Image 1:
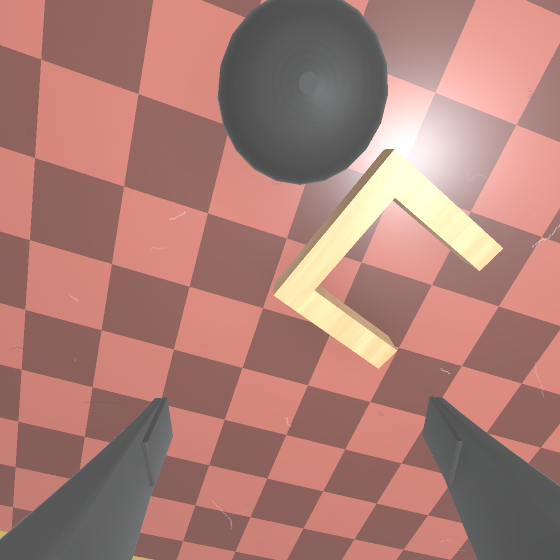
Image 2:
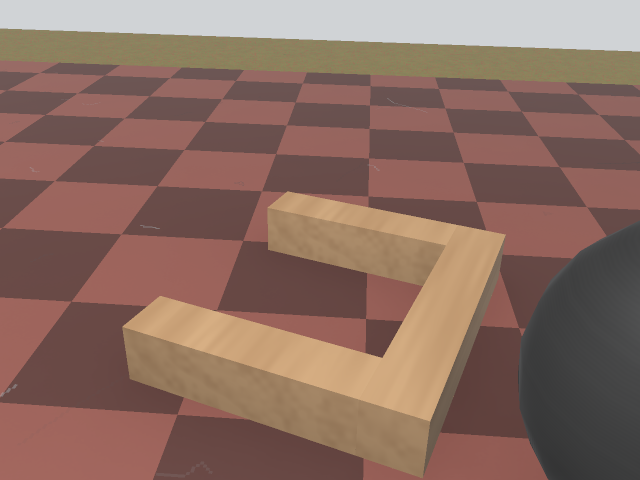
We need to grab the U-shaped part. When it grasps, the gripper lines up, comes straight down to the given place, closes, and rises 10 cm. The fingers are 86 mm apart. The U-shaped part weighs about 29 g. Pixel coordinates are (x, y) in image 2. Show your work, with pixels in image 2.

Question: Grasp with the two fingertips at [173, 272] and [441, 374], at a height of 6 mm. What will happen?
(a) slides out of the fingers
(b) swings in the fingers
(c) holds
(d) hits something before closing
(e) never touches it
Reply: Way in: a finger hits the U-shaped part at [462, 326].
Answer: d
